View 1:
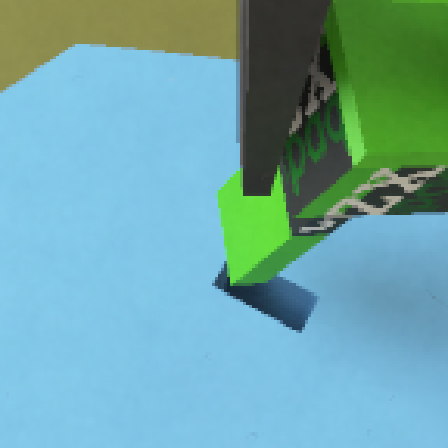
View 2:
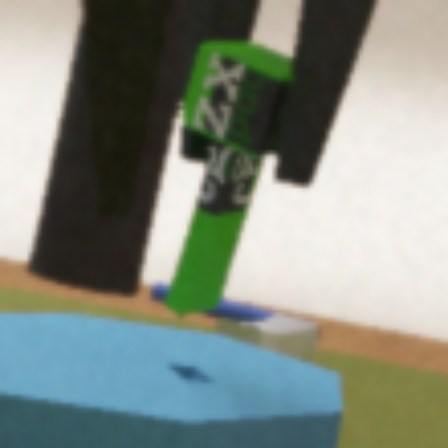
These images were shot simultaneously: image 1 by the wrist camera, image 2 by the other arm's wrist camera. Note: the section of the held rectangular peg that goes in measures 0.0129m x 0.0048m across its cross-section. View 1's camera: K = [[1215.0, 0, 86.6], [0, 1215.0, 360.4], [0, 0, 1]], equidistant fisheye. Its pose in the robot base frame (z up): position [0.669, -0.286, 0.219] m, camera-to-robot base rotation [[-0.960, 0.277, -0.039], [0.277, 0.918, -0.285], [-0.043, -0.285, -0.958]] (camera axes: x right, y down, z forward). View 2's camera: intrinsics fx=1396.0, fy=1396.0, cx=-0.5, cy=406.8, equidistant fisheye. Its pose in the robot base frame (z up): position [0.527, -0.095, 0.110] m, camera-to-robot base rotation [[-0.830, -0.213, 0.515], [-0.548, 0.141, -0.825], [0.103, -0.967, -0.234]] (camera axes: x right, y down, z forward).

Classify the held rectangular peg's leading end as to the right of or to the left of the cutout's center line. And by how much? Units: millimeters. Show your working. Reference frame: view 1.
Tip at (238, 239), cutout at (266, 291)
Gap along the axis ≈ 11.6 mm
Pushed straight in, it lands at (232, 270)
Its miss has a component of 37.8 px to the left
Scale that way ≈ 7.05 px/mm
Offset = 37.8 / 7.05 = 5.4 mm
So: 5.4 mm left
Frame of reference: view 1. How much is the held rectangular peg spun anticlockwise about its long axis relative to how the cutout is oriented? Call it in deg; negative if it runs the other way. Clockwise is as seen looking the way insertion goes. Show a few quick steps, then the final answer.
Across its tip, its midline runs from (231, 200) to (244, 279)
Matched to the cutout, that would run from (203, 216) to (272, 262)
So it's rolled about 52° clockwise
So: -52
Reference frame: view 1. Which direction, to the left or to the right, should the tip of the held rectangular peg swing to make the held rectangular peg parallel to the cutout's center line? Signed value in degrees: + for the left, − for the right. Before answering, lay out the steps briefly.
Tip at (238, 239)
50 mm back along its center line: (412, 84)
If it were straight, that would be at (274, 42)
The difference has a component of 144.1 px to the right
At about 10.38 px/mm, that's 144.1 / 10.38 = 13.9 mm
Its top leans asin(13.9 / 50) = 16° that way, so its tip points to the left
So: -16
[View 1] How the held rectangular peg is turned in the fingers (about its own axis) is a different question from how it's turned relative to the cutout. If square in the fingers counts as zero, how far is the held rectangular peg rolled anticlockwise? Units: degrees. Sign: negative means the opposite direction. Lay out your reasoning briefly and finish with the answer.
Across its tip, its midline runs from (231, 200) to (244, 279)
Square in the fingers, that would run from (236, 200) to (239, 279)
So it's rolled about 7° anticlockwise
So: 7
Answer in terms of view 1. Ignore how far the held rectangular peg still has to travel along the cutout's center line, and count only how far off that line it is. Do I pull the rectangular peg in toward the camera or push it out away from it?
Pull it in toward the camera, 1.9 mm.
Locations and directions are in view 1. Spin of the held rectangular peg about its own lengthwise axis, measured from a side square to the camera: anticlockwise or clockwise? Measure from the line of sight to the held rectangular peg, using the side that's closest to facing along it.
Clockwise
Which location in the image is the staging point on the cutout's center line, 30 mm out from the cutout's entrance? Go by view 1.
(290, 205)
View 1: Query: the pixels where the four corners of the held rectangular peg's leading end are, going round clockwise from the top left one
(220, 200), (242, 199), (255, 279), (233, 280)
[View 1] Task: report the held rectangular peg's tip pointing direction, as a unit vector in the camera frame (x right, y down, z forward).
[-0.23, 0.21, 0.95]
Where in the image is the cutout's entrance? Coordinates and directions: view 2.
(190, 373)
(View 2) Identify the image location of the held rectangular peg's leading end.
(191, 309)
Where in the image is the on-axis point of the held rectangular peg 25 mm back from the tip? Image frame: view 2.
(227, 191)
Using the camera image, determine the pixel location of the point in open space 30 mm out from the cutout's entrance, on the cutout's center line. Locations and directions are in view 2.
(210, 219)
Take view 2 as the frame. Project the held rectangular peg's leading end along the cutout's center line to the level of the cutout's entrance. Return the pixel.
(183, 367)
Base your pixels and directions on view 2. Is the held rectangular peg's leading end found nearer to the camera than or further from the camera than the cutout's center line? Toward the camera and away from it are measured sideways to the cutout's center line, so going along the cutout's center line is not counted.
Further
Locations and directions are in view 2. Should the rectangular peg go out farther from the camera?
No
